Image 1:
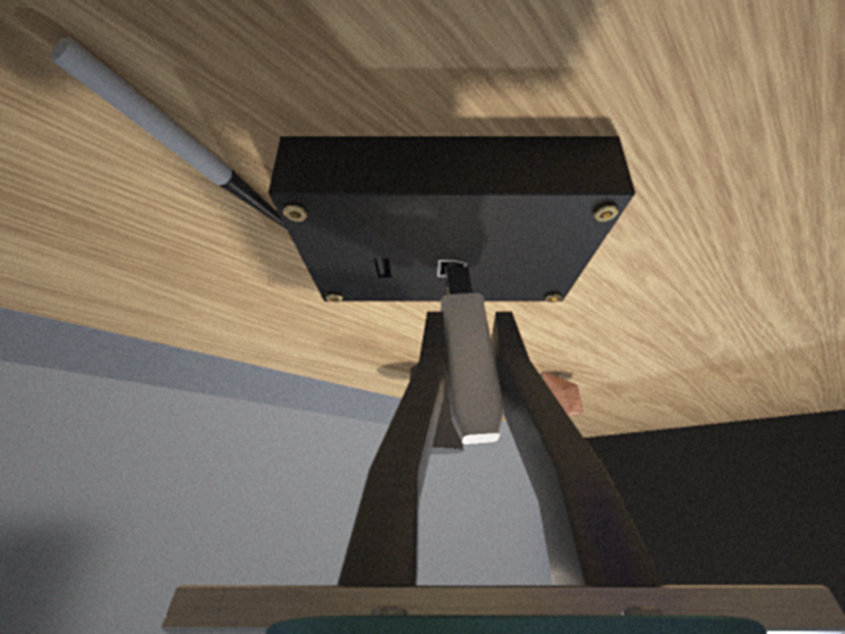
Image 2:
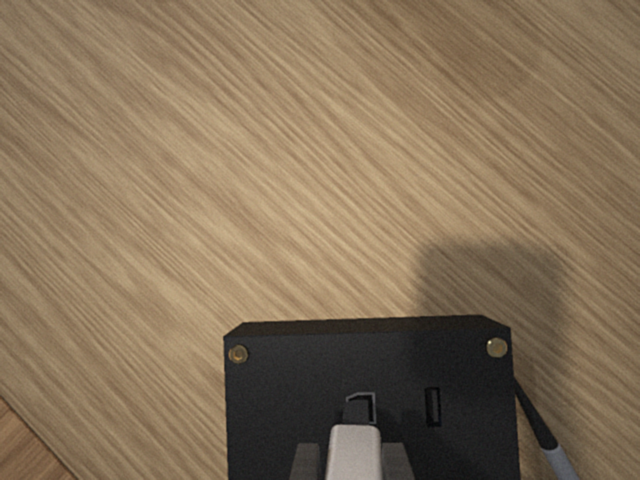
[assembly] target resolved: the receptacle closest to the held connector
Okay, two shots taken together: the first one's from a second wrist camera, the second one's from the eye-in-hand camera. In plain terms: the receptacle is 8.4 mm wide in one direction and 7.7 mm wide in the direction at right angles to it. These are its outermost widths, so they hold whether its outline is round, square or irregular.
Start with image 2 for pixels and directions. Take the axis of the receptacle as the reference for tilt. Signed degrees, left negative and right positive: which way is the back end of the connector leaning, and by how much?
-5°

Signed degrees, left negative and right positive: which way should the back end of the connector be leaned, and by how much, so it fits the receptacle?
+5°

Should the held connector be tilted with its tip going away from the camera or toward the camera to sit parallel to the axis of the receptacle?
away

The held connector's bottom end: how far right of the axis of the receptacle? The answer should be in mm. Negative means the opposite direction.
-1.5

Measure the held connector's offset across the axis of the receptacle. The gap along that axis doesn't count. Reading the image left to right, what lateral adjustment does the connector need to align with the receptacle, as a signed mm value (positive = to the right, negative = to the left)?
+1.5 mm
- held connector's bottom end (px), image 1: (456, 273)
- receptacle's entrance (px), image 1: (451, 268)
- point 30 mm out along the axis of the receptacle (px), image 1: (454, 355)
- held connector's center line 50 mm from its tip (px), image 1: (478, 423)
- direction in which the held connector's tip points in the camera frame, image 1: [-0.07, -0.84, 0.54]
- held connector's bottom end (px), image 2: (356, 411)
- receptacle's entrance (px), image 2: (360, 408)
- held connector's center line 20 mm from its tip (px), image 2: (355, 466)
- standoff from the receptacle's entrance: 1.7 mm
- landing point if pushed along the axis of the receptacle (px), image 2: (356, 408)
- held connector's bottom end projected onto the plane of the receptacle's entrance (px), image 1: (456, 268)
